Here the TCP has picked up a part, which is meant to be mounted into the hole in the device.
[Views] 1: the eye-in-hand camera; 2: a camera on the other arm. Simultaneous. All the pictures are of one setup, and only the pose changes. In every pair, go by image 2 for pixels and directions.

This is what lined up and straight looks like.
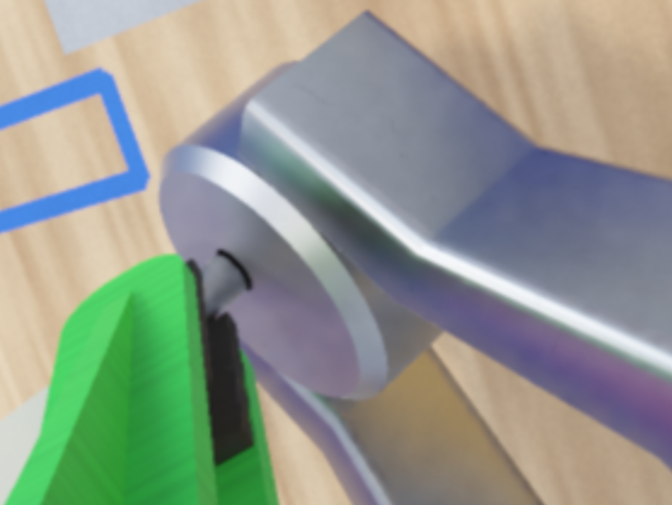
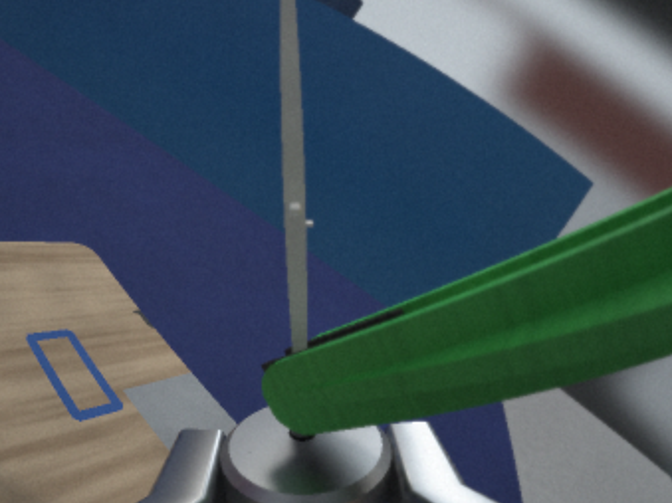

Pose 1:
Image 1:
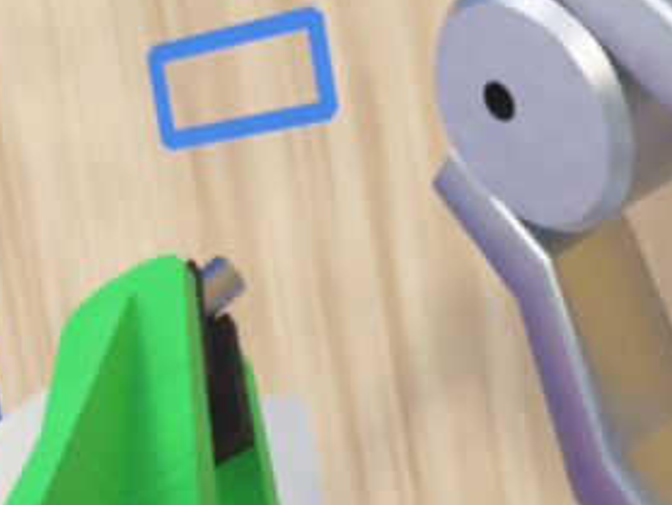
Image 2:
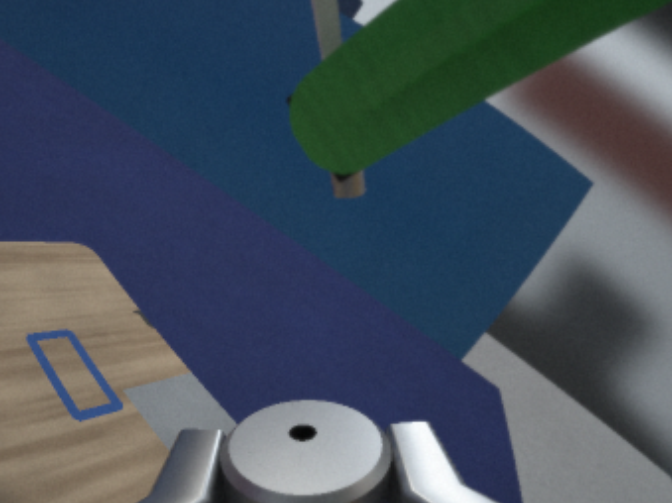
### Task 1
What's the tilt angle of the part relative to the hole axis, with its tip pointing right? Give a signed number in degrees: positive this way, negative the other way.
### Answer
6
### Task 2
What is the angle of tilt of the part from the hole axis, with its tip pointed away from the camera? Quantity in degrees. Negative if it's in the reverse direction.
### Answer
10
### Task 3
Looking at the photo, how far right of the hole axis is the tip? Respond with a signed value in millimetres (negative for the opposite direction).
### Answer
8.0
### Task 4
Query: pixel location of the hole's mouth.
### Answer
(302, 432)

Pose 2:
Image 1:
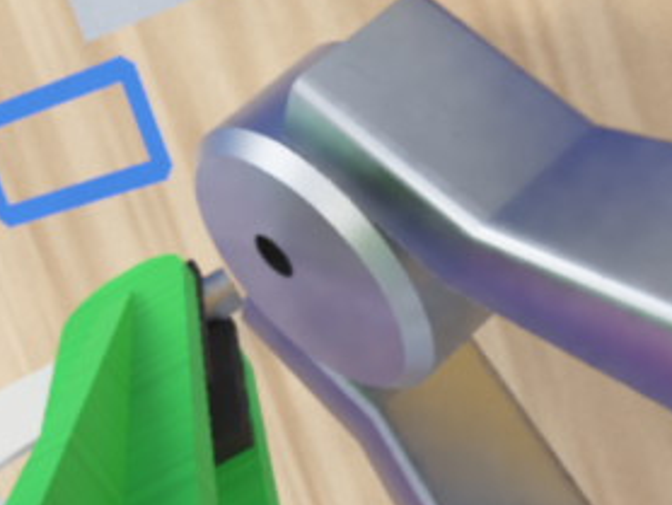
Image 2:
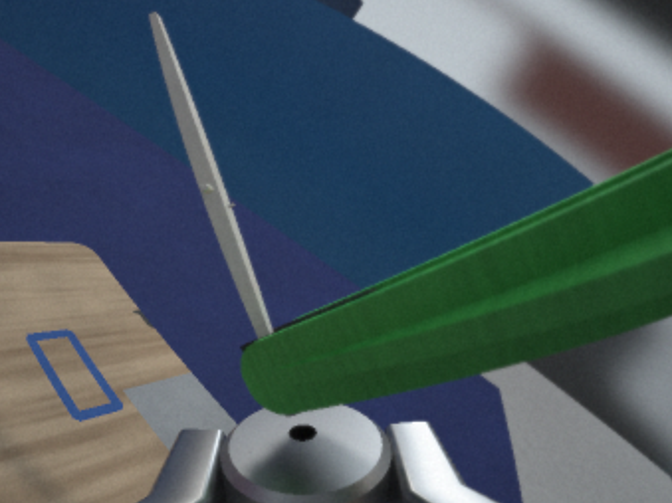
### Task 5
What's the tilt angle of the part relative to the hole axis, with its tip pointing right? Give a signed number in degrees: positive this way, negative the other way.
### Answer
18
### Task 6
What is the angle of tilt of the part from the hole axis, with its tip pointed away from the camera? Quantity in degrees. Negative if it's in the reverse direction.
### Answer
-15
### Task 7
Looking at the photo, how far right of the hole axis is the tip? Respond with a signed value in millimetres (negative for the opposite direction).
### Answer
-1.2
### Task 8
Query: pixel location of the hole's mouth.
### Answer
(302, 432)

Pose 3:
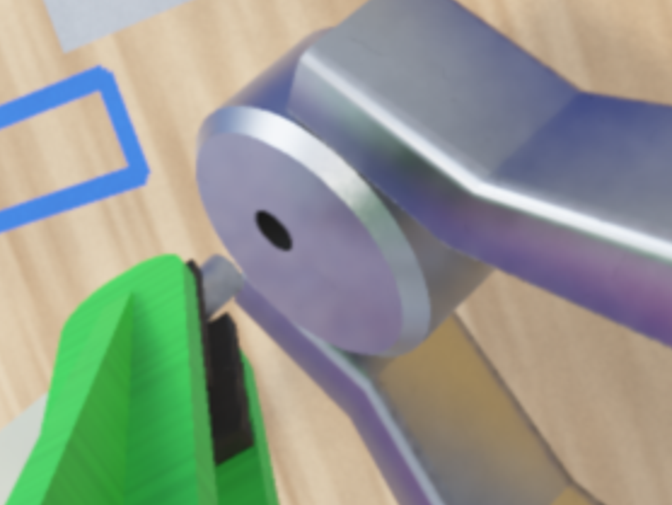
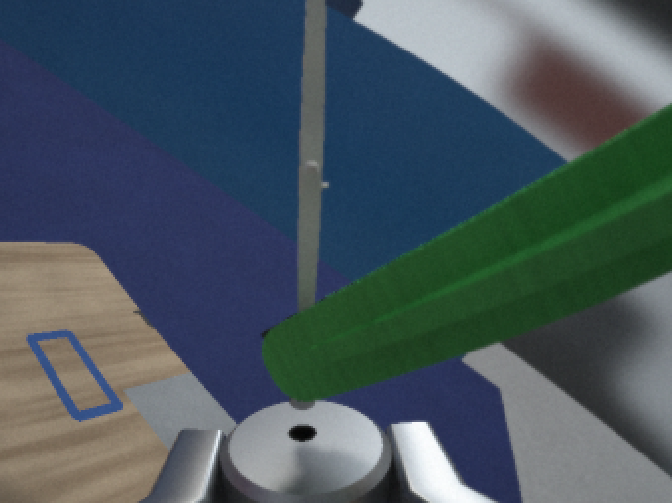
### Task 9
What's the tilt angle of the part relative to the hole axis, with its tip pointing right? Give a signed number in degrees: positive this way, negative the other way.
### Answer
-3
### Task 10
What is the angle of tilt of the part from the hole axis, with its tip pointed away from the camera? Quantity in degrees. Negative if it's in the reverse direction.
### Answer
2
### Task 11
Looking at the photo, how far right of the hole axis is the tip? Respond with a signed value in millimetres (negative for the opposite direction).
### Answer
0.1
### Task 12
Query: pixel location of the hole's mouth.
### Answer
(302, 432)

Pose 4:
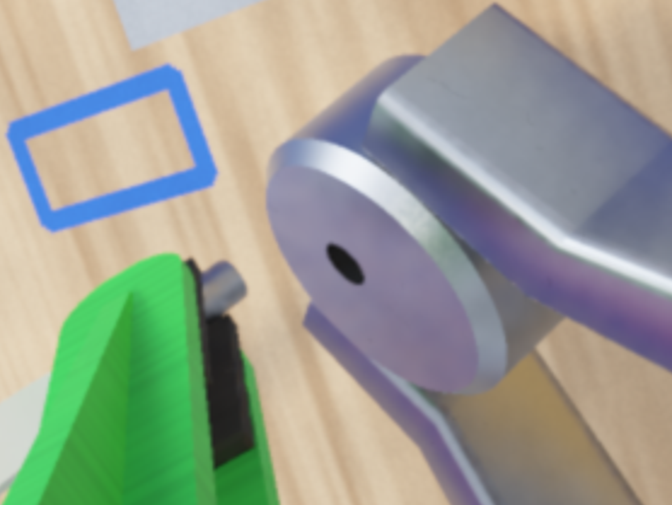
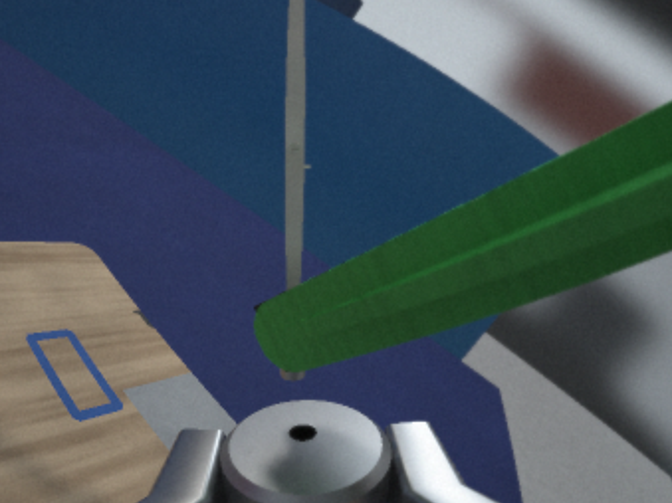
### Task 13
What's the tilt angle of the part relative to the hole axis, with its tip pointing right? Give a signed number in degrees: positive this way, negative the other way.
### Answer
-3
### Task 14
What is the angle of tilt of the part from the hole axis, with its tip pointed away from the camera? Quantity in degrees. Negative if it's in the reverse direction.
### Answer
-4
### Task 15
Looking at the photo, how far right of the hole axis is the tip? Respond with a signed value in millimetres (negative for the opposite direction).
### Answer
-1.4
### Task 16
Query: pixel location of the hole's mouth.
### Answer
(302, 432)
